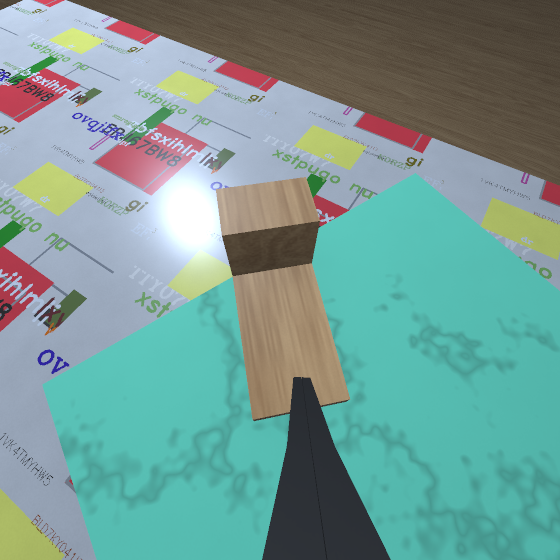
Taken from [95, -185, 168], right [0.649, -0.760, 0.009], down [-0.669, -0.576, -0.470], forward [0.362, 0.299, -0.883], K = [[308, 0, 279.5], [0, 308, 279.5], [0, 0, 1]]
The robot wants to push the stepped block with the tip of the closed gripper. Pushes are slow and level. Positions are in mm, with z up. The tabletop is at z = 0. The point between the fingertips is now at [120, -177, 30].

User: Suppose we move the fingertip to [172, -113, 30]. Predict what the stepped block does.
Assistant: It slides along with almost no turn.

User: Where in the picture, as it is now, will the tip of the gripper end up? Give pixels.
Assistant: [269, 230]

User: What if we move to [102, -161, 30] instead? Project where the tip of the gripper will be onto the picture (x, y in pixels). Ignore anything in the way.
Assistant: [245, 389]

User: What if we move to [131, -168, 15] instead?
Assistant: [297, 357]

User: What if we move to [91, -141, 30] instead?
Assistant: [194, 378]

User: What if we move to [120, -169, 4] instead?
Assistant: [286, 380]

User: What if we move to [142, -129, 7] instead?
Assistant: [256, 301]

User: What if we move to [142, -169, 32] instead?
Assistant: [316, 330]

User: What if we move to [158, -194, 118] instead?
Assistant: [507, 220]
